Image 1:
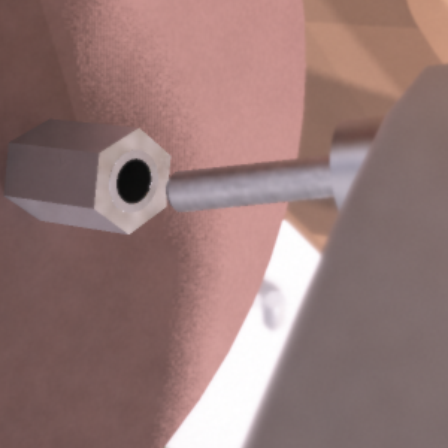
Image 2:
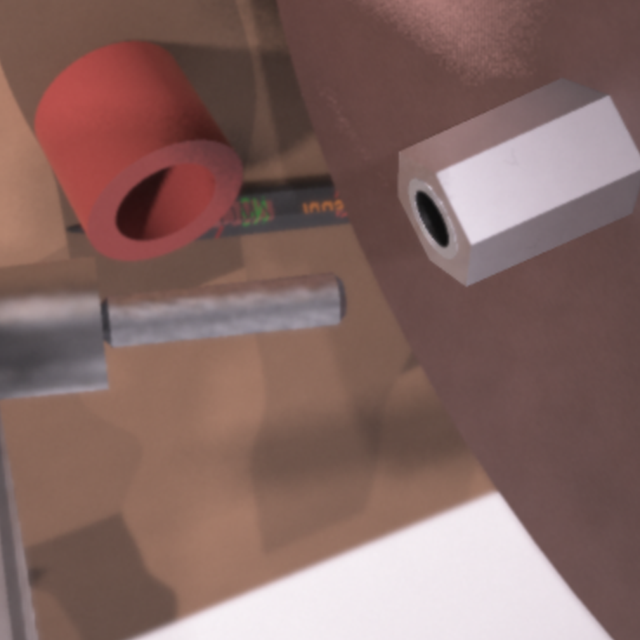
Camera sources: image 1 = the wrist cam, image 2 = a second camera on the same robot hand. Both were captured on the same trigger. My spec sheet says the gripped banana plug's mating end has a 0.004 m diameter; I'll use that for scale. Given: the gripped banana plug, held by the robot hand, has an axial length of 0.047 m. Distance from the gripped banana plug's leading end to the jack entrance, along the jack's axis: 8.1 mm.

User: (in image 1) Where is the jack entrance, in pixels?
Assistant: (134, 181)
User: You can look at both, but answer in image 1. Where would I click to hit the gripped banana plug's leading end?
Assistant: (173, 192)
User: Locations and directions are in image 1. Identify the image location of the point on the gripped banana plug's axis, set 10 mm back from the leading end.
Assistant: (270, 182)
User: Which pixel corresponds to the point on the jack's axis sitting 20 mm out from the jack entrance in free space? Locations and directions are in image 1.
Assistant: (291, 201)
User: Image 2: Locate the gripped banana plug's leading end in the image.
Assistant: (342, 297)
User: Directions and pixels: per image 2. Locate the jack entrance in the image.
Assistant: (432, 218)
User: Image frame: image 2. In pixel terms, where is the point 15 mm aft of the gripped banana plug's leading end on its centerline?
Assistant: (141, 318)
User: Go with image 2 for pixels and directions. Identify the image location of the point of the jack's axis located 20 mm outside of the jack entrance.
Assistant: (182, 330)
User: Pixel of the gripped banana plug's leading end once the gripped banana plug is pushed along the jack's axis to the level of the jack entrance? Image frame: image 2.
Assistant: (443, 252)
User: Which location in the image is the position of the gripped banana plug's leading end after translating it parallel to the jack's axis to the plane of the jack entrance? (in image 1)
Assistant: (111, 184)
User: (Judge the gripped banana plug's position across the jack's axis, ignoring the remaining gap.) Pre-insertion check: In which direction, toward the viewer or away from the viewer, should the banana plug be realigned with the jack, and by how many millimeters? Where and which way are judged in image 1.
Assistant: Away from the viewer, 3 mm
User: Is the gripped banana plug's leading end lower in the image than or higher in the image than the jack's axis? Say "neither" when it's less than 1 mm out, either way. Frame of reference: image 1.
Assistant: neither
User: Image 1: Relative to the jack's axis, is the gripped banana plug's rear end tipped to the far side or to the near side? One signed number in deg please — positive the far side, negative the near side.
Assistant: 14.0
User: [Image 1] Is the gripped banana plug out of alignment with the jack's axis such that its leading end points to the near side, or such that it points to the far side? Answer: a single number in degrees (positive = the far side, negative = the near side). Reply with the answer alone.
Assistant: -14.0
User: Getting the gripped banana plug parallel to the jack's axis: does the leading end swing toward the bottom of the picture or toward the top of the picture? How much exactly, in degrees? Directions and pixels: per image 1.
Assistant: 12.5° up
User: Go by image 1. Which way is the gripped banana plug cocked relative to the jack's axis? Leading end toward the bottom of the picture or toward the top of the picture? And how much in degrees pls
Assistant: 12.5° down
